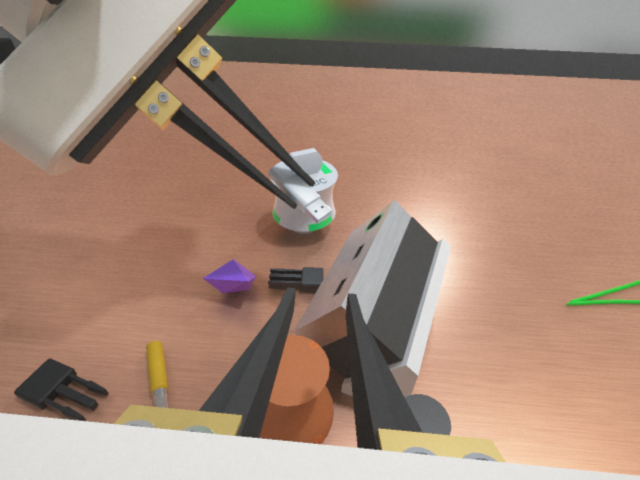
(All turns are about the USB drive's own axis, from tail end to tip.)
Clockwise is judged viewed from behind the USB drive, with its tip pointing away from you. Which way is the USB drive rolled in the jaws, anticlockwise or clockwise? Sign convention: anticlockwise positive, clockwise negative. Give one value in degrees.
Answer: 22
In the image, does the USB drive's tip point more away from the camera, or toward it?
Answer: toward
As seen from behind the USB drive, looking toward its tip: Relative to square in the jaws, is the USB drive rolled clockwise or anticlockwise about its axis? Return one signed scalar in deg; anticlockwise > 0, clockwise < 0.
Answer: 22
